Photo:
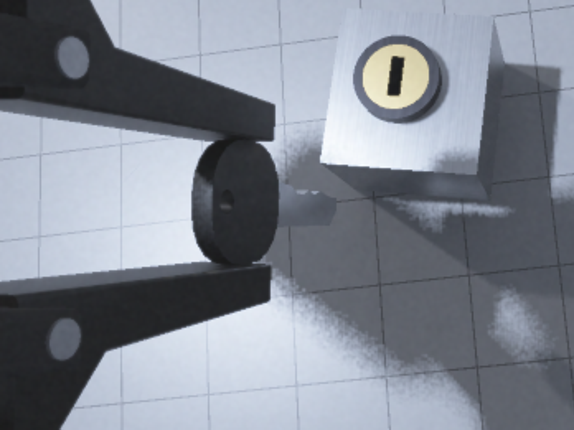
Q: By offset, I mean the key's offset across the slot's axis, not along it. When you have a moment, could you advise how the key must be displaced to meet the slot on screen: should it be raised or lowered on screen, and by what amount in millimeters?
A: Raised, 28.5 mm
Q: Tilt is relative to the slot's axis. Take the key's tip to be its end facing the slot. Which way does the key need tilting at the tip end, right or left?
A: Left
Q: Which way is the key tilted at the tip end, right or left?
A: Right
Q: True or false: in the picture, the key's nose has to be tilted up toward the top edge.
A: False
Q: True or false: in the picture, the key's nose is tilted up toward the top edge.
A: True
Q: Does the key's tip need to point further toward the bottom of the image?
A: Yes
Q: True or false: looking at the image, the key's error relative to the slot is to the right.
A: False
